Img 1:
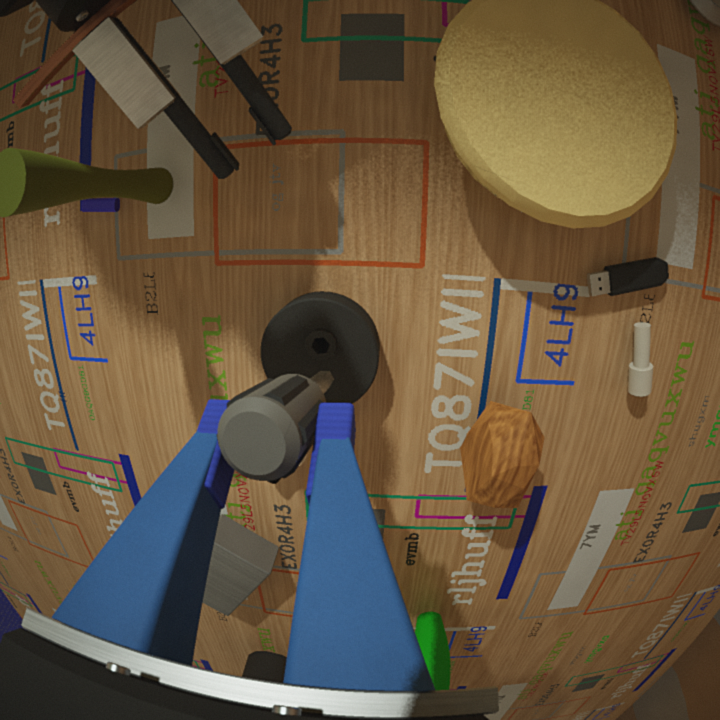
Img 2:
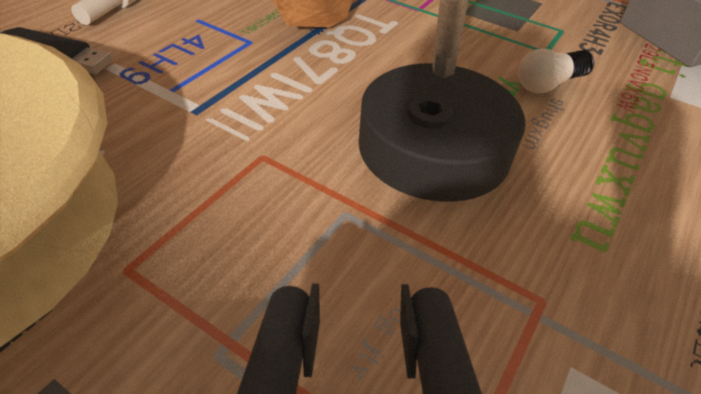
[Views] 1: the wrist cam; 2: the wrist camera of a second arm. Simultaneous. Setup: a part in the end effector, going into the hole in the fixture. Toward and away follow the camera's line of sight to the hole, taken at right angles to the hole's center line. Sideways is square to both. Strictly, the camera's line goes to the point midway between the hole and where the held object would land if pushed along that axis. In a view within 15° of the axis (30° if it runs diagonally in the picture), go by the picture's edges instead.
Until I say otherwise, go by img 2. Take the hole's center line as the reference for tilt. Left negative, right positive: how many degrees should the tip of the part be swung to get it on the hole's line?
-2°
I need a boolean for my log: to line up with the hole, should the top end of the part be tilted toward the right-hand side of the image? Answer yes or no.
yes
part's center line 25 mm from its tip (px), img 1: (314, 388)
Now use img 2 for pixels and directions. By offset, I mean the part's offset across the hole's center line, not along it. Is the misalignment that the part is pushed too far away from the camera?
Yes
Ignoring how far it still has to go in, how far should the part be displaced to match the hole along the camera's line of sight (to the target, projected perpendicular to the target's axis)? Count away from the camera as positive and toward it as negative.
-14.4 mm
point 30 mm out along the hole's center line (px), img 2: (445, 30)
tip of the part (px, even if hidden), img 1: (325, 378)
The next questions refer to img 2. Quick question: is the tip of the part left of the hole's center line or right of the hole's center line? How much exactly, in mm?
1.8 mm right
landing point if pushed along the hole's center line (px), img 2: (439, 86)
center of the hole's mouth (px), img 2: (430, 107)
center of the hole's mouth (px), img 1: (320, 345)
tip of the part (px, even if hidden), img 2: (443, 70)
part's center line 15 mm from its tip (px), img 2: (448, 38)
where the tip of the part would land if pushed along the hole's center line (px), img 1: (327, 373)
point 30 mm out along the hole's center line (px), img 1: (308, 367)
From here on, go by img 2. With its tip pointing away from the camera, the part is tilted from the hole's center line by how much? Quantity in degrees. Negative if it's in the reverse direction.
12
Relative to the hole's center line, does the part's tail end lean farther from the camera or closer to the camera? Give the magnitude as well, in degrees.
12° closer
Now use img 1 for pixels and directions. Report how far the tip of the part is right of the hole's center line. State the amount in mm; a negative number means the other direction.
8.8
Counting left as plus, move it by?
8.8 mm
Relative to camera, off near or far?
Far
